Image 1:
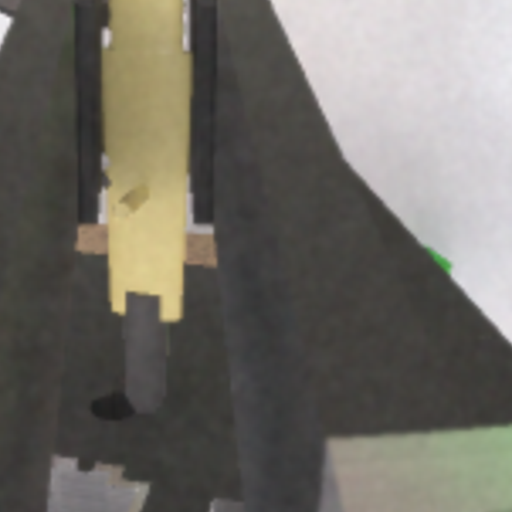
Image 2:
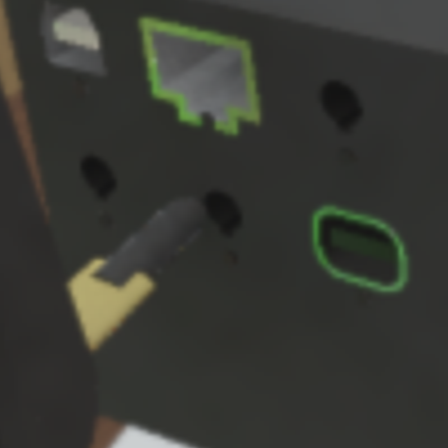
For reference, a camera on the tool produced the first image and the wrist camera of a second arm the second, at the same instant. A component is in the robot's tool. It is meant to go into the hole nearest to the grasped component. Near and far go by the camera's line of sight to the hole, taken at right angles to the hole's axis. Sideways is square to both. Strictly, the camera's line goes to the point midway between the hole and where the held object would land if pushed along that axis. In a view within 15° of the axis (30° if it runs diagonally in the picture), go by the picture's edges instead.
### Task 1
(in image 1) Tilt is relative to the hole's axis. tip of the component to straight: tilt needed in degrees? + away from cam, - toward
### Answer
+6°
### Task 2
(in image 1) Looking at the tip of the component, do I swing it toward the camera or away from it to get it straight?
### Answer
Away
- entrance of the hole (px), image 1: (112, 407)
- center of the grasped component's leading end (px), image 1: (145, 407)
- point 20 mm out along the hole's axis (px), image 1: (111, 256)
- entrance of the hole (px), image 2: (223, 210)
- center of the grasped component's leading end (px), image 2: (195, 208)
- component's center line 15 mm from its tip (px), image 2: (107, 290)
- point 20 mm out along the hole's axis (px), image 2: (96, 308)
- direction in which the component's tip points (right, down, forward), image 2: [0.43, -0.49, 0.76]
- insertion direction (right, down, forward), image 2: [0.46, -0.40, 0.79]
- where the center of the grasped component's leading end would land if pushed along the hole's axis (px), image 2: (197, 206)
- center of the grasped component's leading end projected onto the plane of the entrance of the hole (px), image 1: (145, 410)
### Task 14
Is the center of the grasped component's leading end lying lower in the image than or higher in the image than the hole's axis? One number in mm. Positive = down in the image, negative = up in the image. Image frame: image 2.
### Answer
-2.1
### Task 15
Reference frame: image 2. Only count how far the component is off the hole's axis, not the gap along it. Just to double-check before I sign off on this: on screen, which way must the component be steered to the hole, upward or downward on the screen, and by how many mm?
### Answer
Downward, 2.1 mm
